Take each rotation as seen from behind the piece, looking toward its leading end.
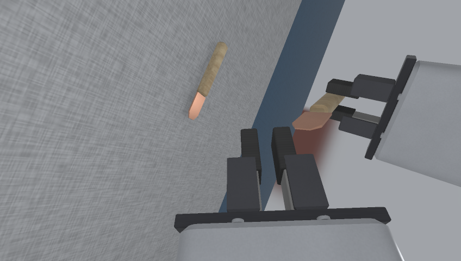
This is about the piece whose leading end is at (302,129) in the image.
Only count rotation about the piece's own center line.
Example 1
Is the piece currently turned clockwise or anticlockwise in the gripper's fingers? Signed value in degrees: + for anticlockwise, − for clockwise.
-14
